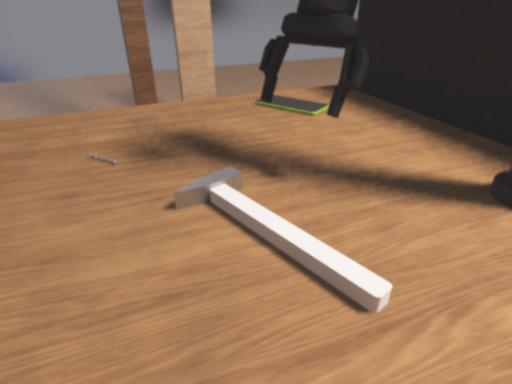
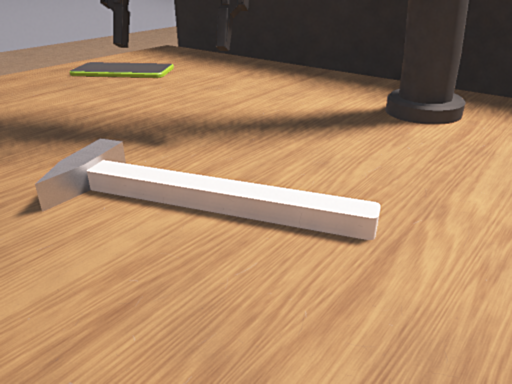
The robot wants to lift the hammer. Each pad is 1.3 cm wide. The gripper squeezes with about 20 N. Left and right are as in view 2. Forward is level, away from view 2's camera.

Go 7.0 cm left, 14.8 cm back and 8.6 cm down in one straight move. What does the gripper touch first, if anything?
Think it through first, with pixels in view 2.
Path of the gripper's tip: (170, 47) to (59, 195)
Height above the table: 9.2 cm to 0.6 cm
After 15.4 cm, a finger hits the hammer at (143, 169).
Answer: The hammer
